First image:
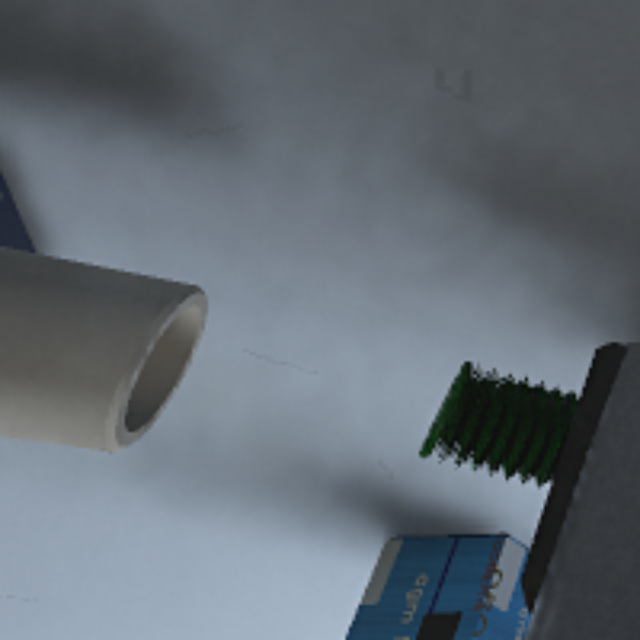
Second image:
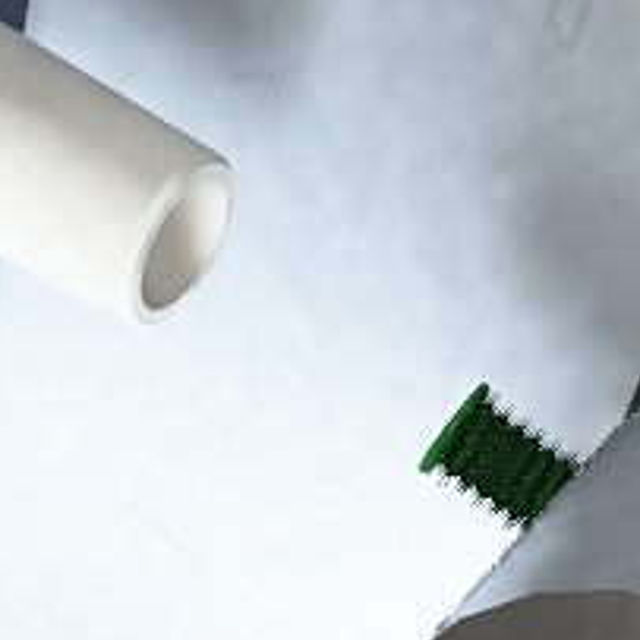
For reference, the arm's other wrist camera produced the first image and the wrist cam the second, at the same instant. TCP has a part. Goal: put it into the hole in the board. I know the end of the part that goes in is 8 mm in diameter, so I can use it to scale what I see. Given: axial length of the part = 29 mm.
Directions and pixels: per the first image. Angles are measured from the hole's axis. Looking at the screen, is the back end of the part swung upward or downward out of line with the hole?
downward
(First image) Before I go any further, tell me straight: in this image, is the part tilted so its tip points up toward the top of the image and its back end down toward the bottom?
Yes
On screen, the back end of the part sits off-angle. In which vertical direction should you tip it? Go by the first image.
Up
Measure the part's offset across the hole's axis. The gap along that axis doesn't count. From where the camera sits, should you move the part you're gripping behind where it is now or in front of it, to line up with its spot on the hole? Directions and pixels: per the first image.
In front
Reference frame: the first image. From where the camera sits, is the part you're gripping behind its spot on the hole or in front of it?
Behind
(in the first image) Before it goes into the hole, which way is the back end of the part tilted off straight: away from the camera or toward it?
The back end is tilted 6° away from the camera.
